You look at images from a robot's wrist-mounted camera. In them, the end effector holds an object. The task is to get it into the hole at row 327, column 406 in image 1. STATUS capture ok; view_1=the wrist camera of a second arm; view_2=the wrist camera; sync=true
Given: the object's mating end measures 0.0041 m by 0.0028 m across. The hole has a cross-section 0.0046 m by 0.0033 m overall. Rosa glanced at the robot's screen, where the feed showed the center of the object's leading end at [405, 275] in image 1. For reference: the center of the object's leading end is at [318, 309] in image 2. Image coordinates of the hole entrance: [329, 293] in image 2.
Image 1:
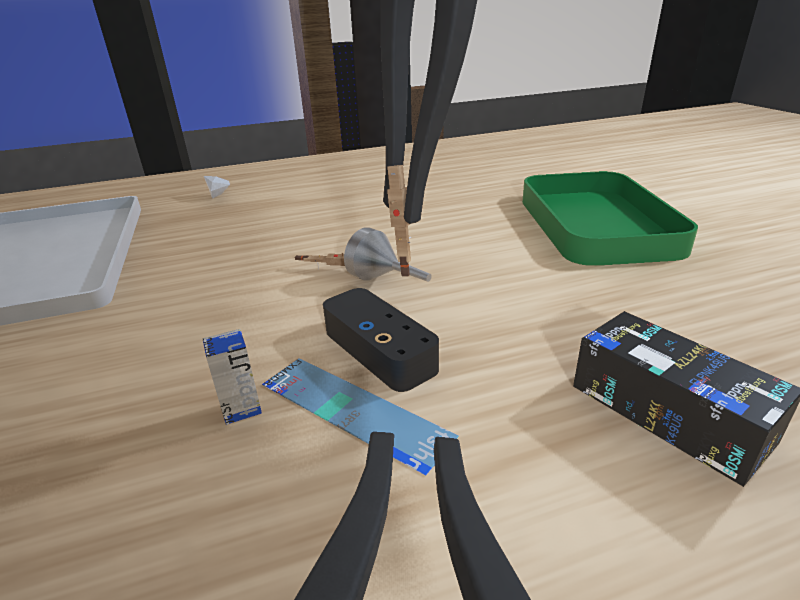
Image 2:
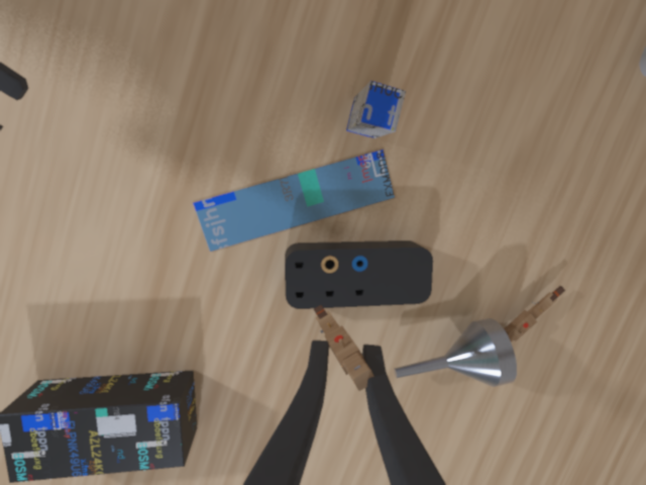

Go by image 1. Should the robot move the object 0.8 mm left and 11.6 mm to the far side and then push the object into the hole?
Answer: Not yet. Swing the object's back end 3.3° right and 10.0° to the near side, pivoting on its tip. Twist it 24.9° clockwise, as seen from its back end. Then make that move, and slide it straight in.
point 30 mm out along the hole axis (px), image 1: [404, 281]
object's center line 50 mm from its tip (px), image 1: [396, 177]
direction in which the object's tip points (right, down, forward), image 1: [0.10, 0.93, 0.36]
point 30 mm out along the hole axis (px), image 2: [337, 313]
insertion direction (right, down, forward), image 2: [-0.13, -0.18, 0.98]
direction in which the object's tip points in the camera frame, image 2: [-0.30, -0.23, 0.93]
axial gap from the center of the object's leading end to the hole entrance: 40.0 mm
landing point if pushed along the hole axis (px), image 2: [312, 283]
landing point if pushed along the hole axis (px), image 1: [408, 338]
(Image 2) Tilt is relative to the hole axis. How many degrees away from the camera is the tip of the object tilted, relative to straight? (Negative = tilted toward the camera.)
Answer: -6.1°
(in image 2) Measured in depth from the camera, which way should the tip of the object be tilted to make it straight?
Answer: Away from the camera
